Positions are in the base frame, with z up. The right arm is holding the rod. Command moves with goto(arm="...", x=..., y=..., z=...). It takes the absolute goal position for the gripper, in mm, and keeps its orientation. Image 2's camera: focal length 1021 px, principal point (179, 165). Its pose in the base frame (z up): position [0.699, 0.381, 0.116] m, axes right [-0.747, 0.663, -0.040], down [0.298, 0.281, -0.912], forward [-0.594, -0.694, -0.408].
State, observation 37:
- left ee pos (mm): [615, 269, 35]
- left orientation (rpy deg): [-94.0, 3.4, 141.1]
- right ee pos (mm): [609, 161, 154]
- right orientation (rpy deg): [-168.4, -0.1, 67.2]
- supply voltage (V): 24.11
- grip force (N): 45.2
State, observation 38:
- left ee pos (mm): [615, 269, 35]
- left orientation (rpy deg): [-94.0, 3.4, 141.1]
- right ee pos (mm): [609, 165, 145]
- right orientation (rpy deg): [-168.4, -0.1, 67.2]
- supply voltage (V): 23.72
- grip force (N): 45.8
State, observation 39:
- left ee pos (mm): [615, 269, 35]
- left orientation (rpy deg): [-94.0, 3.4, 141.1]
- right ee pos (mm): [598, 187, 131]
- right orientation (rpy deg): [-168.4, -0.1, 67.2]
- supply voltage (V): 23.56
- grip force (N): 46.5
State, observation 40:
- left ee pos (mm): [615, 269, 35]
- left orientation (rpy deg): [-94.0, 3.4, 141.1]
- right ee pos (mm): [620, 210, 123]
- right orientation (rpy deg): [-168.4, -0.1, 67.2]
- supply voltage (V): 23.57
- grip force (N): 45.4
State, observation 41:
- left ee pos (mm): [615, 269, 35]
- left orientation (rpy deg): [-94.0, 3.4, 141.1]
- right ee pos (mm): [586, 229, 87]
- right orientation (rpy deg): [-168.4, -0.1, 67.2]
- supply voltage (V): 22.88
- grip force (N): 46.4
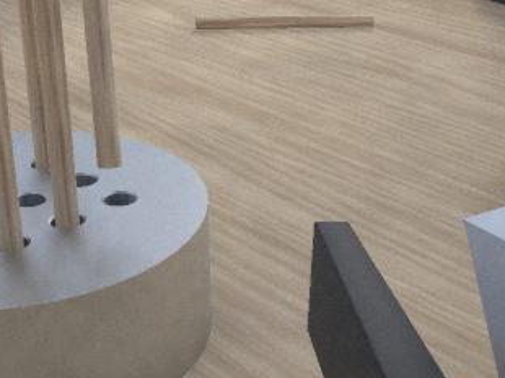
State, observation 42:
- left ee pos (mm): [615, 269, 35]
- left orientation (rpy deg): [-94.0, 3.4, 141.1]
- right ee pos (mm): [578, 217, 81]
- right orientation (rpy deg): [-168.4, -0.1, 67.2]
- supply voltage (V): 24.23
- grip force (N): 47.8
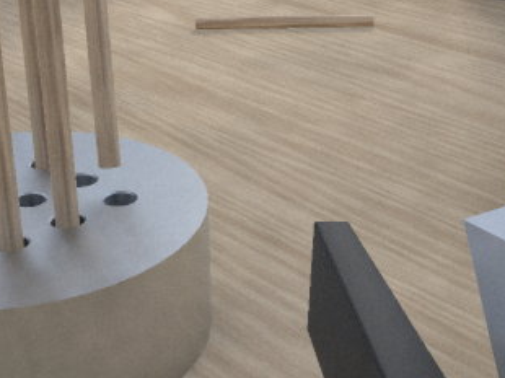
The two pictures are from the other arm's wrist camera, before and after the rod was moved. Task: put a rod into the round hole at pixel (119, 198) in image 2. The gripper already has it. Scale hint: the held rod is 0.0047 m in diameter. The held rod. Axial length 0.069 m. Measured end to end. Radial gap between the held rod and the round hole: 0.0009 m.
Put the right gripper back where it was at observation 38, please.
goto(arm="right", x=609, y=165, z=145)
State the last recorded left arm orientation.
[-94.0, 3.4, 141.1]
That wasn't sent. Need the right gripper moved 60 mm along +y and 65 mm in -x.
goto(arm="right", x=513, y=277, z=81)
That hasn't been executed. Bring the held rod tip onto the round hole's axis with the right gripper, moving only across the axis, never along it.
goto(arm="right", x=580, y=223, z=81)
